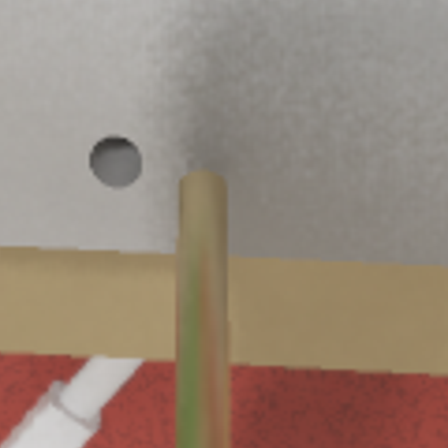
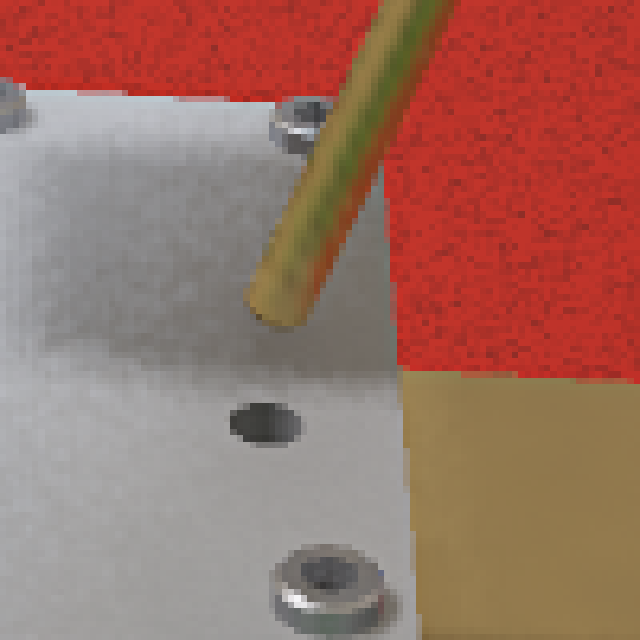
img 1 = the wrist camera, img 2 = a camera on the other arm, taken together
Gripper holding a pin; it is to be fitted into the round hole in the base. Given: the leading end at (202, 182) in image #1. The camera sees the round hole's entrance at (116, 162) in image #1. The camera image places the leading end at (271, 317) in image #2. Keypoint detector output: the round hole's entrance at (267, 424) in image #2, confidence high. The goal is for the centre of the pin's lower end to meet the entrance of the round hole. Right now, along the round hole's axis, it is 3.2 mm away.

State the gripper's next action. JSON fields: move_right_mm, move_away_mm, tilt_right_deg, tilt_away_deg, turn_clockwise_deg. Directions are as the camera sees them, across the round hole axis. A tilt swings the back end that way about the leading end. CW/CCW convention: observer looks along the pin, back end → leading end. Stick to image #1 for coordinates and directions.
{"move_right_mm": -8.3, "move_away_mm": 1.7, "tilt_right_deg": -8, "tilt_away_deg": -18, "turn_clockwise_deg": 0}
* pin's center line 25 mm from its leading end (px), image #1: (202, 408)
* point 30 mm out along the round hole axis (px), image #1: (71, 340)
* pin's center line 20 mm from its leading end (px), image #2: (390, 65)
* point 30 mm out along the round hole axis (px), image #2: (304, 12)
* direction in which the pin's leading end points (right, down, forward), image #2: [-0.41, 0.89, 0.19]
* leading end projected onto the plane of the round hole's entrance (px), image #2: (267, 357)
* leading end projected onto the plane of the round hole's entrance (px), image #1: (204, 166)
